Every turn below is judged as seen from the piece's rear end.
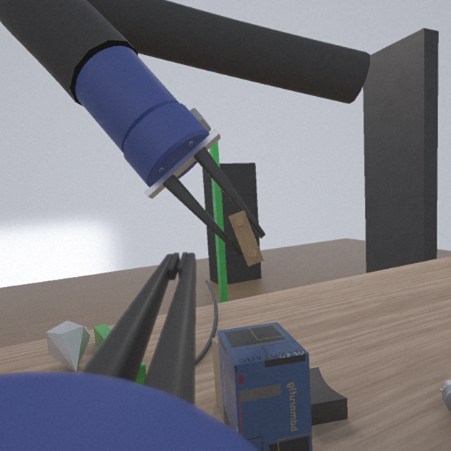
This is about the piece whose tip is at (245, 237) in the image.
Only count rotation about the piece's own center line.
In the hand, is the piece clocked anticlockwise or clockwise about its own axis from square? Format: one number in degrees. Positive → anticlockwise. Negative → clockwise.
19.4
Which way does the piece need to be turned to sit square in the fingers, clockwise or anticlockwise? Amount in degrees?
clockwise, 19.4°
